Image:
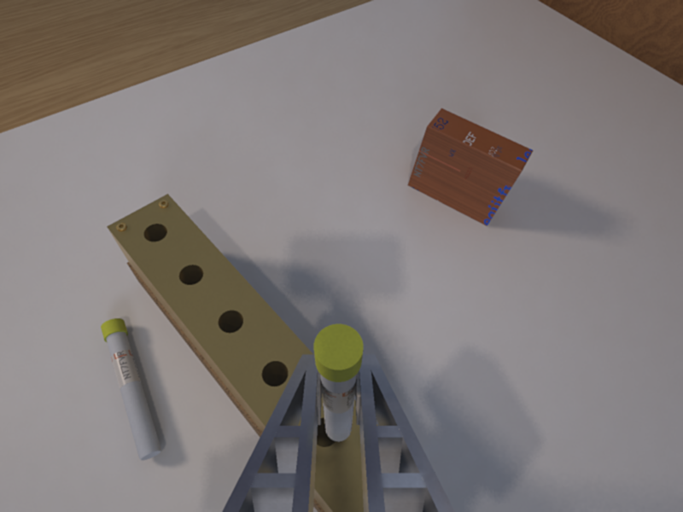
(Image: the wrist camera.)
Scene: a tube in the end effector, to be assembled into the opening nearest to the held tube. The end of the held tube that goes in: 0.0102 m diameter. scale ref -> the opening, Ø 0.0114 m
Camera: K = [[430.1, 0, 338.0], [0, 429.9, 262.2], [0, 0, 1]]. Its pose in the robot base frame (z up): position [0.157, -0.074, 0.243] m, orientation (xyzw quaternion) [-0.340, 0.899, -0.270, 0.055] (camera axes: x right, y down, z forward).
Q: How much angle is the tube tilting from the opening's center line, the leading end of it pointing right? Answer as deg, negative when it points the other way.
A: +5
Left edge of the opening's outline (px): (310, 431)

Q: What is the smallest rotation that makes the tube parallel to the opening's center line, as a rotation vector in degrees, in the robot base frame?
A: [0, -6, 0]
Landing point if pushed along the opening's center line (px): (336, 432)

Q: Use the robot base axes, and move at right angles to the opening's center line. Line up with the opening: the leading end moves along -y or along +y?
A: +y
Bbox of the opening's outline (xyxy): [310, 417, 338, 447]
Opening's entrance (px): (324, 432)

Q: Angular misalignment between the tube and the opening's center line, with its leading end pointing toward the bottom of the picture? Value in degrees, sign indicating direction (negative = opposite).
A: +4

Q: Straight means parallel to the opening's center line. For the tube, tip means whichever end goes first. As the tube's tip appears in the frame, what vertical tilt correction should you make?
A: Tip tilted up
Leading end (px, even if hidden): (338, 428)

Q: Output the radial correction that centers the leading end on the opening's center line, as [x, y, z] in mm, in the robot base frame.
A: [3.8, 3.2, 0.0]

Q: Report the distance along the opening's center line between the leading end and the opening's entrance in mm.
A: Hard to tell when looking along the axis: roughly 0 to 17 mm. A side view would settle it.
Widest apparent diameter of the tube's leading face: 24 px
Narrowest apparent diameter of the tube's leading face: 23 px
